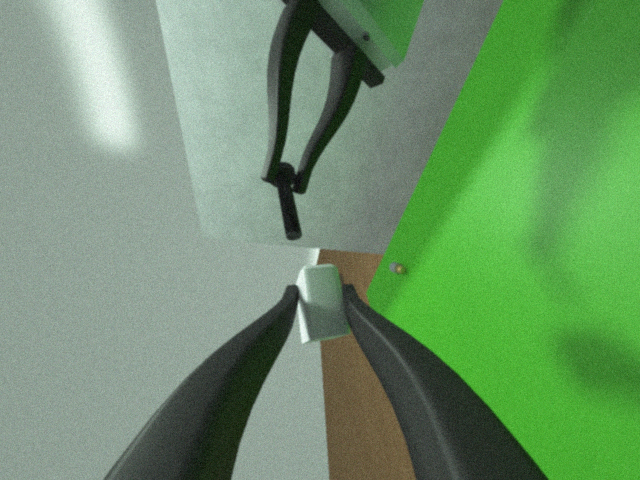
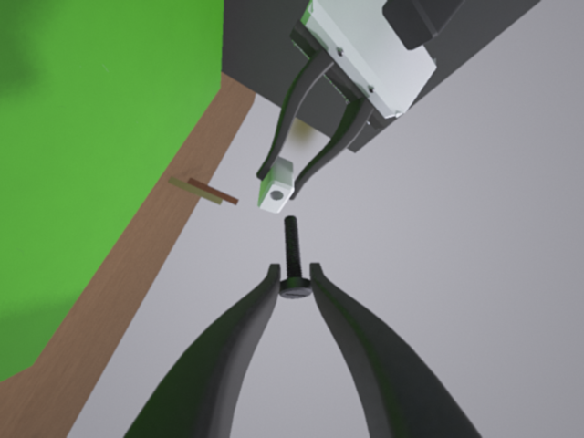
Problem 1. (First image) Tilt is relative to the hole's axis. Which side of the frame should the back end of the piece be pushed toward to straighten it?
Right
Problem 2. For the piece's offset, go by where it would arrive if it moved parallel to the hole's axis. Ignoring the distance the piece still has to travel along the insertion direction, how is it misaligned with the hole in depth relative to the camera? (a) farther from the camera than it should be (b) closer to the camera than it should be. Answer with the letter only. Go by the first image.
b
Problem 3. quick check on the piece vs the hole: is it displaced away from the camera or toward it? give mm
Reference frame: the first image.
toward the camera, 4.2 mm
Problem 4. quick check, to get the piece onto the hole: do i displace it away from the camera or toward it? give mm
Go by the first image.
away from the camera, 4.2 mm
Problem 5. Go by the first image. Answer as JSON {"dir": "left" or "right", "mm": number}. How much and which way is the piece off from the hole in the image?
{"dir": "left", "mm": 10.3}
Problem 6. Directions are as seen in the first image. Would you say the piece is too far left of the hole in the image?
Yes
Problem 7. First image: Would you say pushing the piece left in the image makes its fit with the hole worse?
Yes
